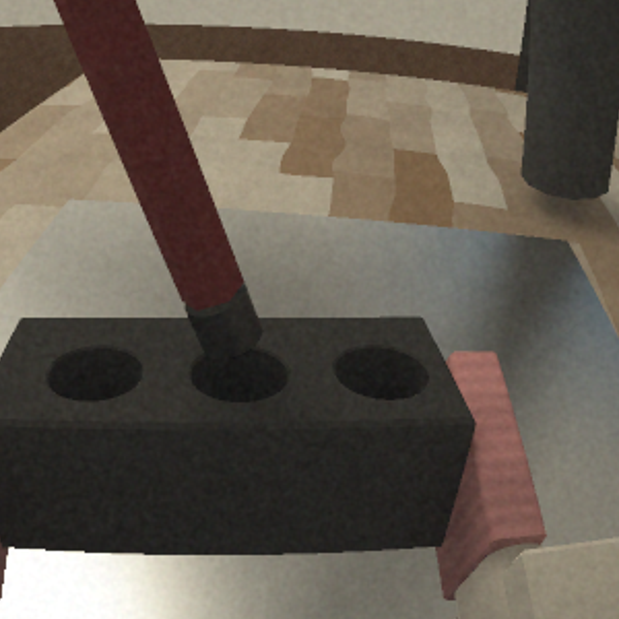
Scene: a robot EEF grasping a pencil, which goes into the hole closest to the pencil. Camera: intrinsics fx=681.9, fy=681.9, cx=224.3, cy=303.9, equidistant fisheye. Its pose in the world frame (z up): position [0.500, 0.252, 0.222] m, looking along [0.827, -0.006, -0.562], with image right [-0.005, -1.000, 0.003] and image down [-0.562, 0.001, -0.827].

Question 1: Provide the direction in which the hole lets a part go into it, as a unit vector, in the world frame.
[-0.11, 0.00, -0.99]
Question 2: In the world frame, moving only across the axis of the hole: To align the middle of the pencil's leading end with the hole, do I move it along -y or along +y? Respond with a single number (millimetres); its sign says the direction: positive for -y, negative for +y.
1
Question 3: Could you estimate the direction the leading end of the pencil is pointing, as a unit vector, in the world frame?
[-0.05, -0.33, -0.94]
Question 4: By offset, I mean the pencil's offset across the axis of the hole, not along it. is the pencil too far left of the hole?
yes
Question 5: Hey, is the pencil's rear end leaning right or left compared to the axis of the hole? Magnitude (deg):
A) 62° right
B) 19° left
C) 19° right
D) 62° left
B
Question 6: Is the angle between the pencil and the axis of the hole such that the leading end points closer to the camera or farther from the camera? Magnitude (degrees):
4° farther
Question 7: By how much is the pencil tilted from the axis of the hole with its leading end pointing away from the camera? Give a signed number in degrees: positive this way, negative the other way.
4
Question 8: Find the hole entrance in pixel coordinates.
(239, 372)
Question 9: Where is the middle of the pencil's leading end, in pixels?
(234, 344)
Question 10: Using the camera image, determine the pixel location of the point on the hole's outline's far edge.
(239, 346)
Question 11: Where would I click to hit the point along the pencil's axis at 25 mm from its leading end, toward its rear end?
(175, 200)
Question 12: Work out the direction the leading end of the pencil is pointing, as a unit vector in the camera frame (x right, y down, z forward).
[0.33, 0.81, 0.49]
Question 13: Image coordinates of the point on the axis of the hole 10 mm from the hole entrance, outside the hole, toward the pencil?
(240, 314)
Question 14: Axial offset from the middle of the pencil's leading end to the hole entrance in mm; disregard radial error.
3 mm
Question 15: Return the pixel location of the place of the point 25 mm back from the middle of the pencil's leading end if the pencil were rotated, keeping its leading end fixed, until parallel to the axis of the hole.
(235, 187)
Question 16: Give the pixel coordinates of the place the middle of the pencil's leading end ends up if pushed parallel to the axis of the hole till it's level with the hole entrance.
(234, 360)
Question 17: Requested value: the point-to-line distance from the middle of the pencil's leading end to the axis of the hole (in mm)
3
